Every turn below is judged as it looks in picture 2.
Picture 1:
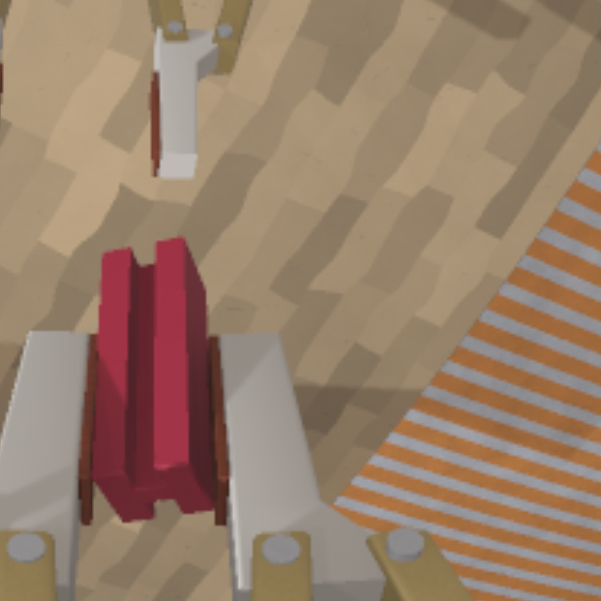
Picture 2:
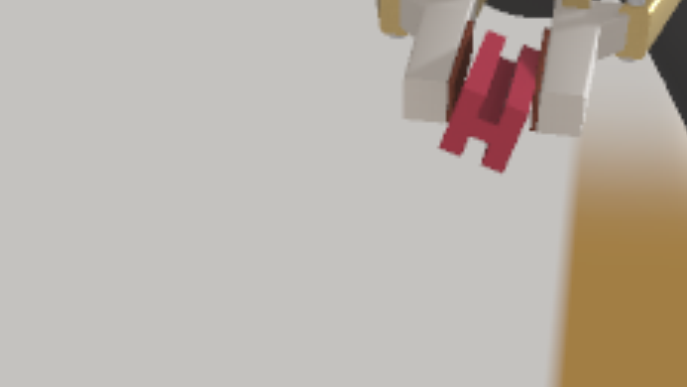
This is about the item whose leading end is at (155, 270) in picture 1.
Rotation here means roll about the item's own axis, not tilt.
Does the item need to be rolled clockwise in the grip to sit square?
no
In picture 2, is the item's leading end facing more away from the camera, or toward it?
toward
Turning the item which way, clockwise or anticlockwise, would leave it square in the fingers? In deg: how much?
anticlockwise, 17°
